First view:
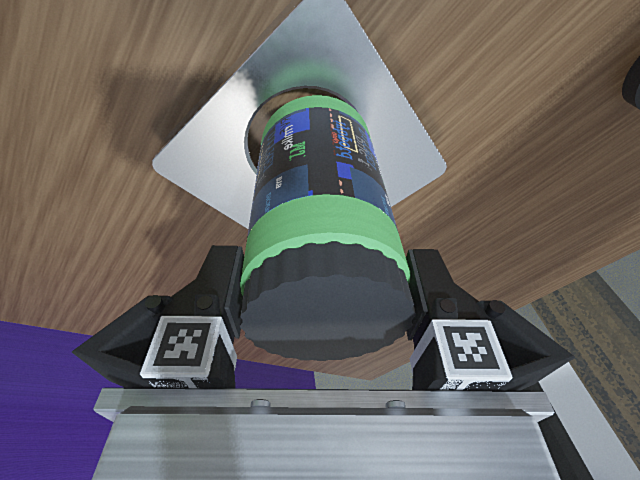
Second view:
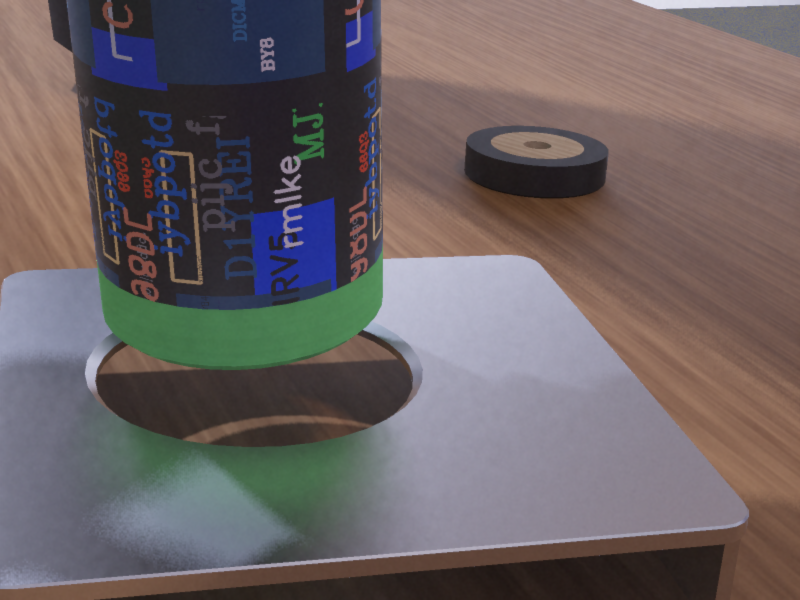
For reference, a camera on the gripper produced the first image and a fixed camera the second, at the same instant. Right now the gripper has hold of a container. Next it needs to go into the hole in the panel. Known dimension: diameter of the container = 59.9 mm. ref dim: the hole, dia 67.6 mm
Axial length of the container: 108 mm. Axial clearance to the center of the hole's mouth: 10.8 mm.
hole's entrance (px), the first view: (305, 147)
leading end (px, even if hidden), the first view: (316, 147)
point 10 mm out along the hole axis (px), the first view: (307, 157)
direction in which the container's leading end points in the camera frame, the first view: [-0.04, -0.74, 0.68]
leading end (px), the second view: (244, 305)
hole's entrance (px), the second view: (256, 365)
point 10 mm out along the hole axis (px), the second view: (257, 322)
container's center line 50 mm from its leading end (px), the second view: (231, 82)
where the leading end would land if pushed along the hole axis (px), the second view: (244, 350)
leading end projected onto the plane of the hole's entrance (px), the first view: (313, 137)
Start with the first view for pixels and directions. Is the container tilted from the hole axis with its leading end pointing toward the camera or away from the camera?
away
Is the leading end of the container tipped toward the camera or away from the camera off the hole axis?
away
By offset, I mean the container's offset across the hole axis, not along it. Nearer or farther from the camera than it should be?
nearer
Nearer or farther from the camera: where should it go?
farther
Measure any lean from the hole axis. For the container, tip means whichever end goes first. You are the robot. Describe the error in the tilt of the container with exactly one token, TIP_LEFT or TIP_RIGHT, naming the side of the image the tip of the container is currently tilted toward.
TIP_RIGHT
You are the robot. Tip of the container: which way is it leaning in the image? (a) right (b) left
a
